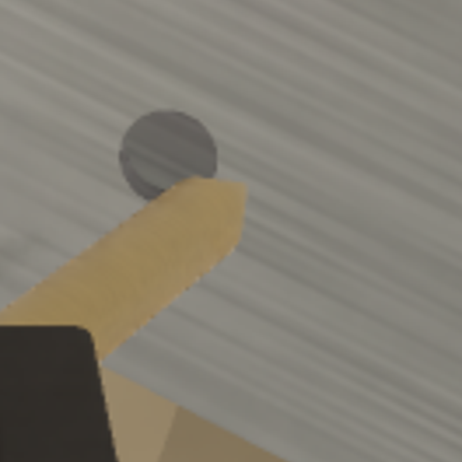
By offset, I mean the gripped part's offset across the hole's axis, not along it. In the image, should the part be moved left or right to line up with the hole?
Left

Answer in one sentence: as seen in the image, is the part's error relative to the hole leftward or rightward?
Its error is rightward.

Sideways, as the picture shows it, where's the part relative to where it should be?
Too far right

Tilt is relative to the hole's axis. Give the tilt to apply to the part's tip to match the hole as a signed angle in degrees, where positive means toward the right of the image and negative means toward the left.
-15°

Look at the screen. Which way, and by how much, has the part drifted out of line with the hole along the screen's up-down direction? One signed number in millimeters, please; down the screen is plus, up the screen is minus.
-1.3 mm
